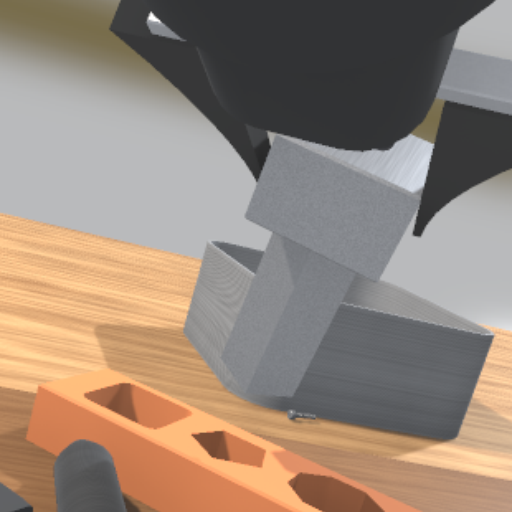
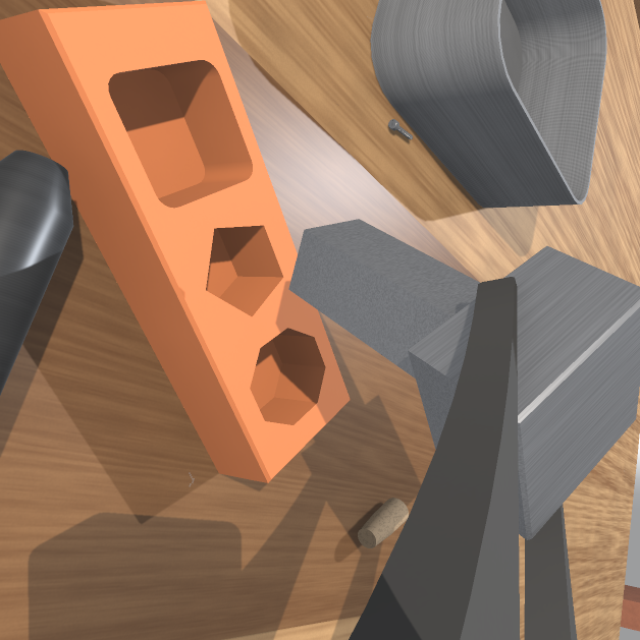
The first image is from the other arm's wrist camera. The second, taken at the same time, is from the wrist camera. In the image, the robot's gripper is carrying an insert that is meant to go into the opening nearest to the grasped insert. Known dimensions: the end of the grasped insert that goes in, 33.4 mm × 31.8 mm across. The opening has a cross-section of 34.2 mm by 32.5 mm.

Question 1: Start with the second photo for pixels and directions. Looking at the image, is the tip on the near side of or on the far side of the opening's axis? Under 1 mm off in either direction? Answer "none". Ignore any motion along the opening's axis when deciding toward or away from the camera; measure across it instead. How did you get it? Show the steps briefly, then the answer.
The second photo: tip at (331, 261), opening at (245, 267)
The first photo: tip at (259, 372), opening at (230, 447)
Let g be the gap along the axis, d the offset away from the second photo's camera, and s the offset downward in the second photo
s ≈ -2.2 mm
In the second photo it looks 26.6 mm out along the axis: 0.67 g + 0.75 d + 0.01 s = 26.6
In the first photo it looks 33.2 mm out along the axis: 0.93 g + 0.26 d - 0.25 s = 33.2
Solving: g = 33.6 mm, d = 5.5 mm
Answer: Far side
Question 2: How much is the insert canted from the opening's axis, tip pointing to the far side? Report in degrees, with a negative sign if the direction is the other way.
14
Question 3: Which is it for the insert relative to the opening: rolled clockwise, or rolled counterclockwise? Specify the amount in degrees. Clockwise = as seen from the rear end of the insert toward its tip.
10° counterclockwise
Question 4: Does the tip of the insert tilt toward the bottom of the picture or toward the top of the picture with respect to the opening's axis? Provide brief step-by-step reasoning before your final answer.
Tip at (331, 261)
50 mm back along its center line: (428, 321)
If it were straight, that would be at (459, 262)
The difference has a component of 58.4 px toward the bottom of the picture
At about 3.28 px/mm, that's 58.4 / 3.28 = 17.8 mm
Its rear end leans asin(17.8 / 50) = 21° that way, so its tip points toward the top of the picture
Answer: Up
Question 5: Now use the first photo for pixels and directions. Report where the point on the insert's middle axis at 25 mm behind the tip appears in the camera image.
(280, 328)
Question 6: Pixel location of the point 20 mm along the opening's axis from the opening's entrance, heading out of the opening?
(243, 404)
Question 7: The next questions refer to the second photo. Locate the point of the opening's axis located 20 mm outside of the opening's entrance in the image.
(288, 268)
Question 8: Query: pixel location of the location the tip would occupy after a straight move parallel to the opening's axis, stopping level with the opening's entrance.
(258, 261)
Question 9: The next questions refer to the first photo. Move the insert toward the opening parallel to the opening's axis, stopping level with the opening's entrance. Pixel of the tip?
(237, 444)
